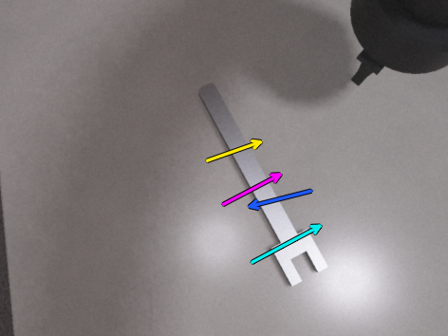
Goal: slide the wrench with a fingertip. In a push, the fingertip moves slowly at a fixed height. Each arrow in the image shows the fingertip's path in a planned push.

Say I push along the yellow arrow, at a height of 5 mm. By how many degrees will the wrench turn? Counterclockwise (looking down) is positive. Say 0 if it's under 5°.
-22
